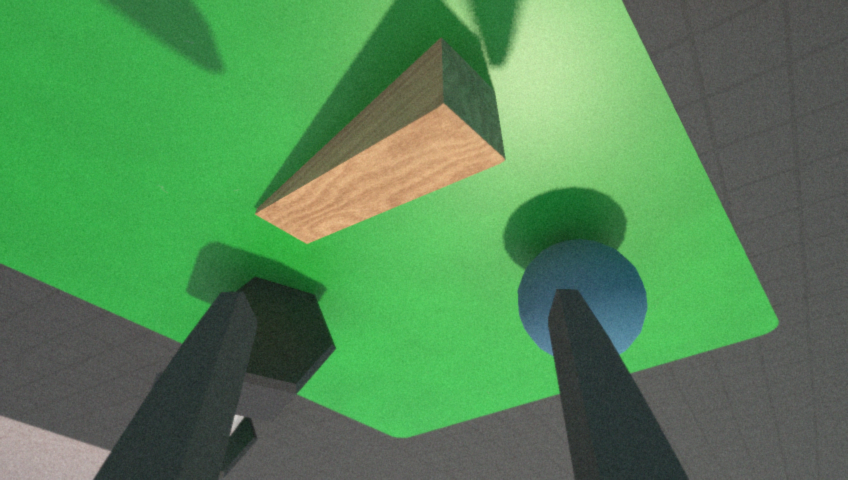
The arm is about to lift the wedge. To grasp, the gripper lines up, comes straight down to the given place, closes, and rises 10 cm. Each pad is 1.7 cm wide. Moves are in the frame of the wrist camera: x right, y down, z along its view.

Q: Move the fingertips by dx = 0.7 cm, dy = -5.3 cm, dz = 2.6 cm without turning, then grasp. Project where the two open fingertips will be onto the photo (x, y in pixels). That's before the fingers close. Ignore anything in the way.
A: (297, 135) and (551, 131)

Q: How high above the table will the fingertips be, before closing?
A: 1.5 cm

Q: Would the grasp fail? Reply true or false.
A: false

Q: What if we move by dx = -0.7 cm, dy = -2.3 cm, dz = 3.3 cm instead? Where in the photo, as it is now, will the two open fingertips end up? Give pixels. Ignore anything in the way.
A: (264, 225) and (507, 222)

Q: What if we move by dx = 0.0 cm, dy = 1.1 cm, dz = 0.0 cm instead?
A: (249, 343) and (551, 342)

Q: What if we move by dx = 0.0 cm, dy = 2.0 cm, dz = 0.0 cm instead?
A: (250, 377) and (552, 376)
